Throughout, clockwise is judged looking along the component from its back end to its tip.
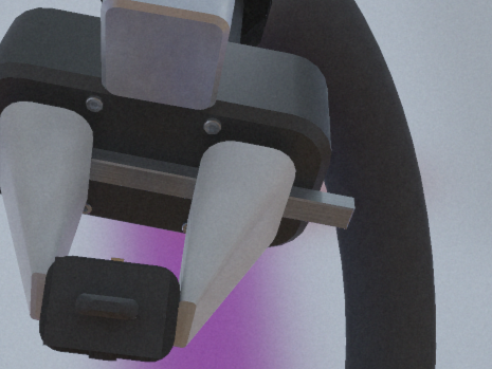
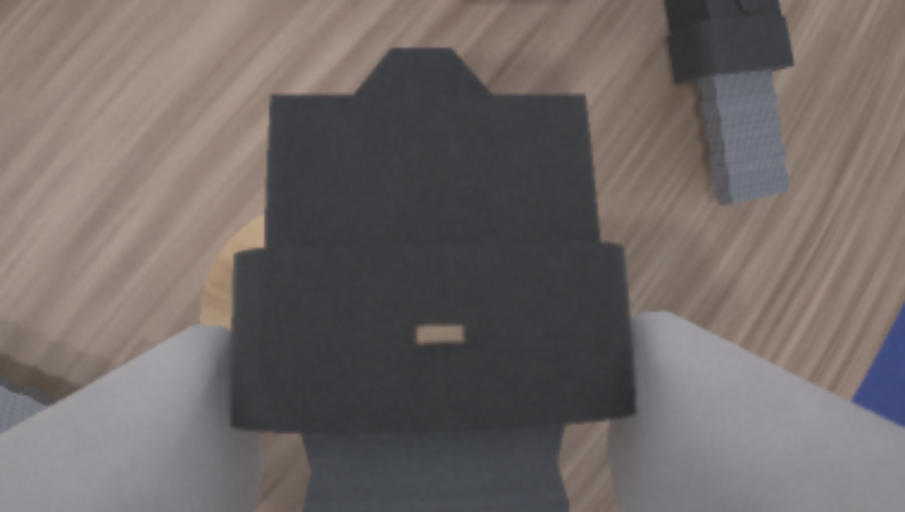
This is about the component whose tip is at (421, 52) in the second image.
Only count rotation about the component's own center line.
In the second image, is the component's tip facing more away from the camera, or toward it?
Away
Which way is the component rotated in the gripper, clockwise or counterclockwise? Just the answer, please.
Clockwise
